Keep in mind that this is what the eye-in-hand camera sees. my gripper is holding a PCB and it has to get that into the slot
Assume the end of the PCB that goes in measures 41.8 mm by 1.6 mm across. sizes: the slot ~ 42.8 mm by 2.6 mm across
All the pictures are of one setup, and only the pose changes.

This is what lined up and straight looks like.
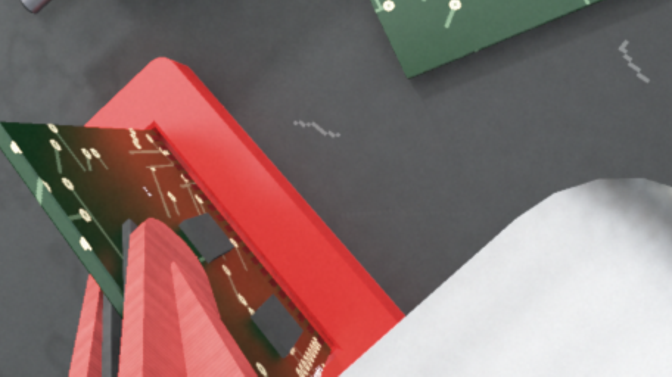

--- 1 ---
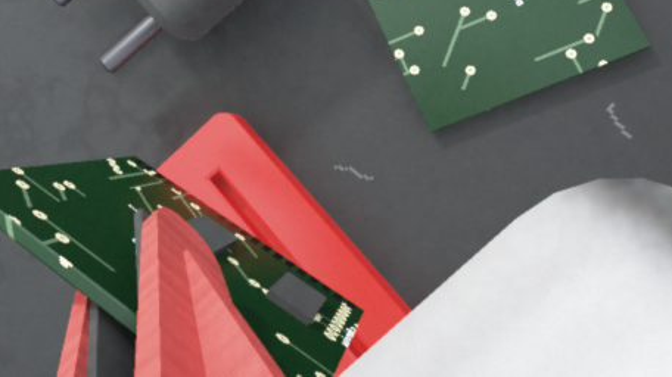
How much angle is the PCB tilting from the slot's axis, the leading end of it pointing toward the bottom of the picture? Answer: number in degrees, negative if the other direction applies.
-2
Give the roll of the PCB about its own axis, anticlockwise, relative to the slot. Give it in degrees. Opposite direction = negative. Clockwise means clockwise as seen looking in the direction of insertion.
18
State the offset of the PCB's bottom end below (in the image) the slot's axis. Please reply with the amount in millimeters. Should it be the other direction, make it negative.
-9
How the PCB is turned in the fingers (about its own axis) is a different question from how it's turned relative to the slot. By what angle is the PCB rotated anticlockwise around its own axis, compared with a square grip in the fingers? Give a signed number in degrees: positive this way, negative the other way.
18
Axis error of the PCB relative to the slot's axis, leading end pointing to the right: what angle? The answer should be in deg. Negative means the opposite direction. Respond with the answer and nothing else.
2
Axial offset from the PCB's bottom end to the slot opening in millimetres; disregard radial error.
Hard to tell when looking along the axis: roughly 23 to 39 mm. A look from the side would settle it.

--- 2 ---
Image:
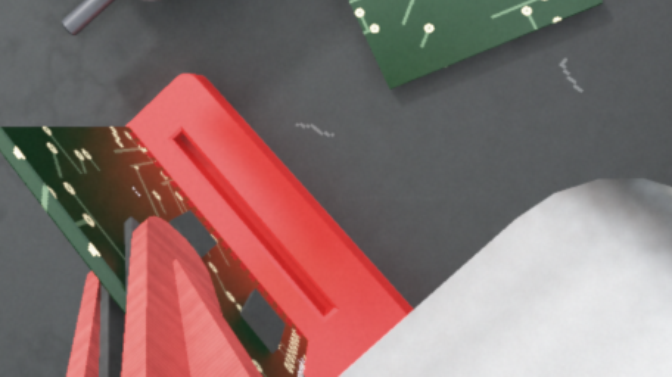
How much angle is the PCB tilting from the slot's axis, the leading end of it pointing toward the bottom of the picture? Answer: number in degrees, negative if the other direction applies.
3
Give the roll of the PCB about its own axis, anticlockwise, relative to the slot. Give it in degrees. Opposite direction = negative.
0
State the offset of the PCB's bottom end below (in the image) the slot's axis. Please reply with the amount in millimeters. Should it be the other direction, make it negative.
-3
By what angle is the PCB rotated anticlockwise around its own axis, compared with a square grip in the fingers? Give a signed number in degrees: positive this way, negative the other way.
0
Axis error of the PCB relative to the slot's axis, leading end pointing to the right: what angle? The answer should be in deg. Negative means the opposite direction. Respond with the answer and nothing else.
-3
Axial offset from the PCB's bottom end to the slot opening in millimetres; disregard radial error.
Hard to tell when looking along the axis: roughly 22 to 38 mm. A look from the side would settle it.

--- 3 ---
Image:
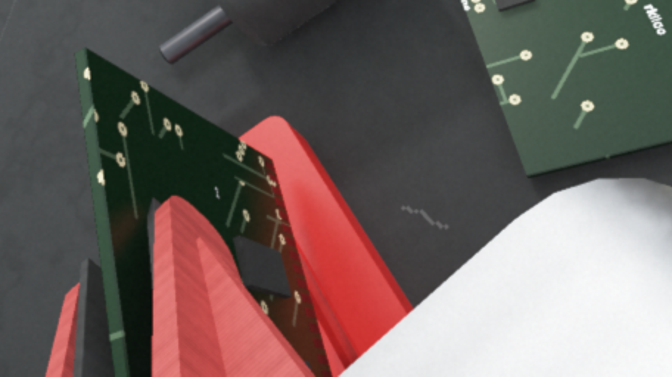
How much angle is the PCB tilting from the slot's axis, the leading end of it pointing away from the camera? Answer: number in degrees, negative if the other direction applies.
-2
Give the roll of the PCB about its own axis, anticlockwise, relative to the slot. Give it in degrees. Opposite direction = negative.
-15
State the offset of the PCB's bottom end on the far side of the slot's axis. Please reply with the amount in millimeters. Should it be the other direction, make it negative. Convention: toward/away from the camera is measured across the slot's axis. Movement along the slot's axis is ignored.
0
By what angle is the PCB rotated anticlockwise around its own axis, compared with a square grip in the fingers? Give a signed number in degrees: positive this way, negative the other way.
-22
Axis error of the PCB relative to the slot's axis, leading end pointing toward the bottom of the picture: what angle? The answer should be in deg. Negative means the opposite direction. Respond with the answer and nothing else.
-3
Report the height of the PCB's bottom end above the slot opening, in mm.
6

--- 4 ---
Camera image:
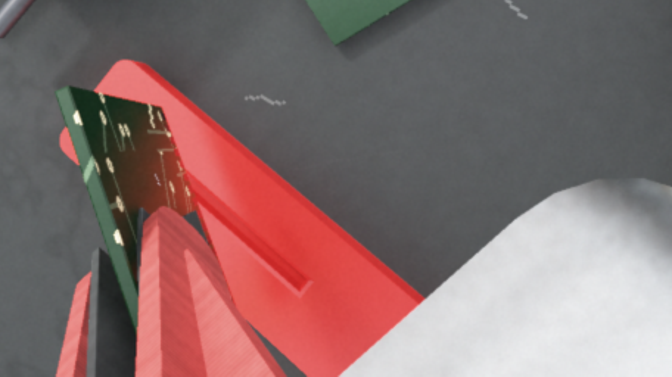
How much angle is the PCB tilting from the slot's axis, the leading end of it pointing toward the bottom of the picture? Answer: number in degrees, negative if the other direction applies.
3
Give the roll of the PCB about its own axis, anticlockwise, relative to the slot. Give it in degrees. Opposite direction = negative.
-29
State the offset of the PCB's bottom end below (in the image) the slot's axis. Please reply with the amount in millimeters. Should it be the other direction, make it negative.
2
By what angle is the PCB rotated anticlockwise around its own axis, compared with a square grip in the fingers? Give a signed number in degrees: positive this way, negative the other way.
-21
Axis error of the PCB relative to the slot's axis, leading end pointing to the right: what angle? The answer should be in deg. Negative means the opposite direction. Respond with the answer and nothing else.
-3
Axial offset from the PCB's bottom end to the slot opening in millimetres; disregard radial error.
Hard to tell when looking along the axis: roughly 11 to 27 mm. A look from the side would settle it.

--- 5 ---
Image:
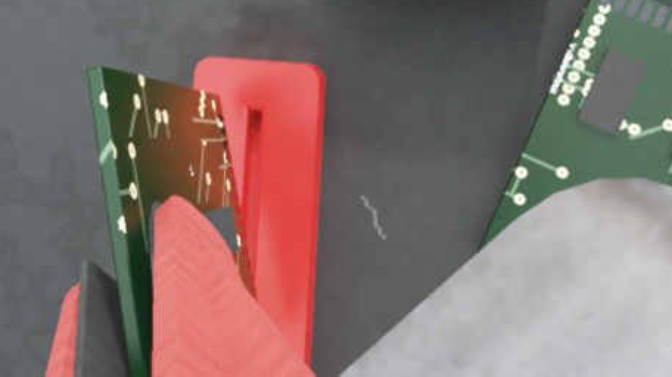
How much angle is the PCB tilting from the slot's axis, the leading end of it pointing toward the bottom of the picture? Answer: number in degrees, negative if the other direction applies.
6
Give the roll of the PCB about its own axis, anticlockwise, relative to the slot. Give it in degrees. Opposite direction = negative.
16
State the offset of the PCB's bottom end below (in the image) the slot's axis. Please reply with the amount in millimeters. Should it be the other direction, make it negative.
-4
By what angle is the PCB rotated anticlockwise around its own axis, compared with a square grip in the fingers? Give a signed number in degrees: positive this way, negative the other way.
-31
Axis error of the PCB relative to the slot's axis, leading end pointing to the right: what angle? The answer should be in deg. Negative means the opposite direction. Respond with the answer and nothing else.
0
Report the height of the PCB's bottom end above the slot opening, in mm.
10

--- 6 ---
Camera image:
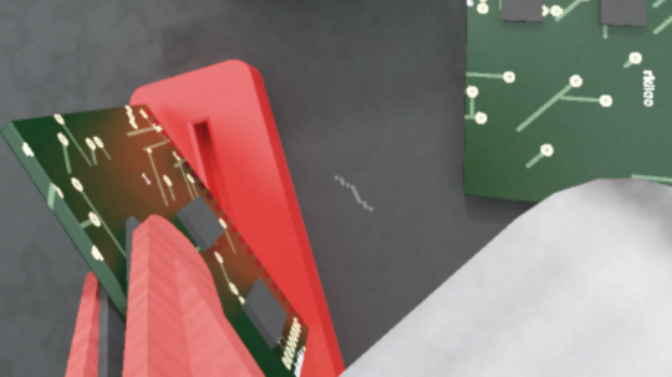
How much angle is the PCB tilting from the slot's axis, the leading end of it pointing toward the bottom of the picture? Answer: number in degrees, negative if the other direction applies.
-5
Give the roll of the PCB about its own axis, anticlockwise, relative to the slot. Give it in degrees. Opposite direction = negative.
22
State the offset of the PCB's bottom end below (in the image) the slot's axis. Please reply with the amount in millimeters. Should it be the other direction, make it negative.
-6
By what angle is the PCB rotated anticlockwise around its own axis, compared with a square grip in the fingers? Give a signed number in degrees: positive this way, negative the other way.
-5
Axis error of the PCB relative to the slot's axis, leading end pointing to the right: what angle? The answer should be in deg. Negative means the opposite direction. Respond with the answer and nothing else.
-3
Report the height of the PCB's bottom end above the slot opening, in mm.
2
